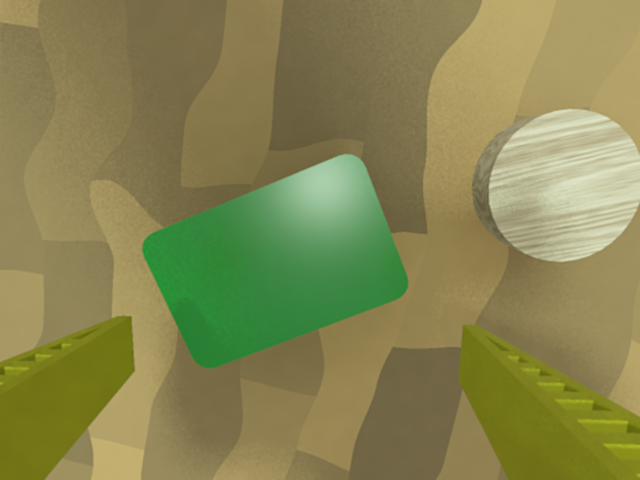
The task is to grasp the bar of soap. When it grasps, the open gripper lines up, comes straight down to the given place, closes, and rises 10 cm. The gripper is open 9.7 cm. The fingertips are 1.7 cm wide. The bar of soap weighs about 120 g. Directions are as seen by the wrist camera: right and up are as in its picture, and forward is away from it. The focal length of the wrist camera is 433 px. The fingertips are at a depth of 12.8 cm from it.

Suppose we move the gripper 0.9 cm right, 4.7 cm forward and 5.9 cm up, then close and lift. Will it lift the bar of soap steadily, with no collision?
No

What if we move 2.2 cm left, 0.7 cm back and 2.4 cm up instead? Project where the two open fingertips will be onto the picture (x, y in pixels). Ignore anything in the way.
(47, 263) and (390, 271)

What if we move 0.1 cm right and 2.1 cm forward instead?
(163, 329) and (444, 336)

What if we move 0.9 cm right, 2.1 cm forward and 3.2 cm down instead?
(185, 421) and (466, 430)
